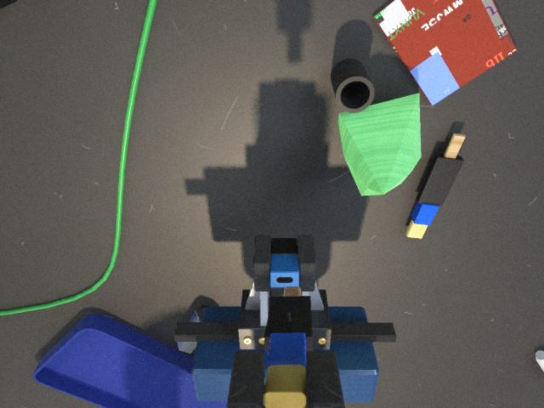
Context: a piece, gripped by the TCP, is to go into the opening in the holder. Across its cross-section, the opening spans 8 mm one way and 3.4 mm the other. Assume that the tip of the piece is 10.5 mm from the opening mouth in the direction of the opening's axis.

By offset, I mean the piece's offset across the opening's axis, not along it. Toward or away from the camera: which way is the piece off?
Toward the camera
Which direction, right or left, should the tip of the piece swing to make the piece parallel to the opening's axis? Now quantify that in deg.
left, 3 deg
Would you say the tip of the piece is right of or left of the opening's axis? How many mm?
right, 3.4 mm
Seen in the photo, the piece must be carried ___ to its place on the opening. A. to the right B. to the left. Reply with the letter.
B
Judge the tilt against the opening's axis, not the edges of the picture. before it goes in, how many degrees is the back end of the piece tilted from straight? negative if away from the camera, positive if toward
+15°
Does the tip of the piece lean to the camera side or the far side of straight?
It leans to the far side, by 15°.
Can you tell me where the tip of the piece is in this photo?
(292, 289)
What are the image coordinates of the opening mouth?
(284, 280)
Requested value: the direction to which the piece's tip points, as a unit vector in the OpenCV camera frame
[0.08, -0.18, 0.98]
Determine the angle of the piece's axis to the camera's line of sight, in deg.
22 deg
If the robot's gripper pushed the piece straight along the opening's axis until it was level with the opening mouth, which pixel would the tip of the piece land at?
(291, 275)
